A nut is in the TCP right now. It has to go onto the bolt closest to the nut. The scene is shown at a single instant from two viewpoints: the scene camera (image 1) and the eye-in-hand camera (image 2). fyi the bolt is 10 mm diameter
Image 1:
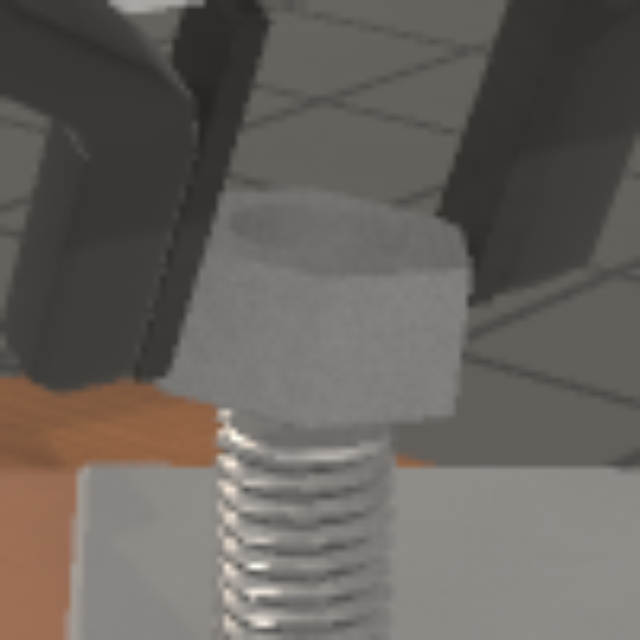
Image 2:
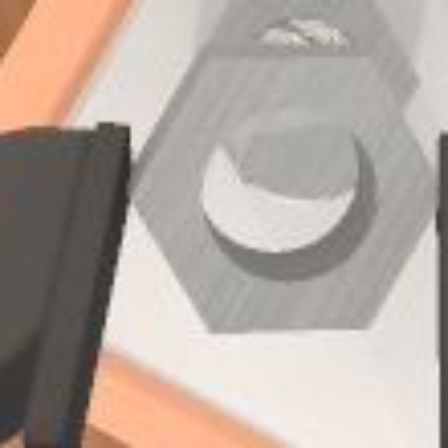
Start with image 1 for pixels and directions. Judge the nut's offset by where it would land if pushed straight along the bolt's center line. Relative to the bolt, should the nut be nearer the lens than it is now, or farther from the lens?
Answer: Farther

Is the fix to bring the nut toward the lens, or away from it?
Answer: Away from the lens, 2.6 mm.

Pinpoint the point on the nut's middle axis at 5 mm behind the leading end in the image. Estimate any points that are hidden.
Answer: [312, 293]

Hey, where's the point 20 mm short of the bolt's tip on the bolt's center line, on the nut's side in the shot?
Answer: [317, 75]

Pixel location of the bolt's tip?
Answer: [309, 422]

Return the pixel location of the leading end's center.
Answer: [302, 380]

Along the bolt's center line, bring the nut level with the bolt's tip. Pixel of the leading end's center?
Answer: [301, 438]

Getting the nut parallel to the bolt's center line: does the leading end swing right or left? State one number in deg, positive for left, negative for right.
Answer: -5.0

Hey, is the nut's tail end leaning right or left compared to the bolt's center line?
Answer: right

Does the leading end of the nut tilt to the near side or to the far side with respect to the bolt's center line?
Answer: near side

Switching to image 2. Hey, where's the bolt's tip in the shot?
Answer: [305, 131]

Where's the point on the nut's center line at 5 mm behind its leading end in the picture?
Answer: [284, 185]

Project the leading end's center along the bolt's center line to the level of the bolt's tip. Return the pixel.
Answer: [277, 162]

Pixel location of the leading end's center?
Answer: [276, 171]
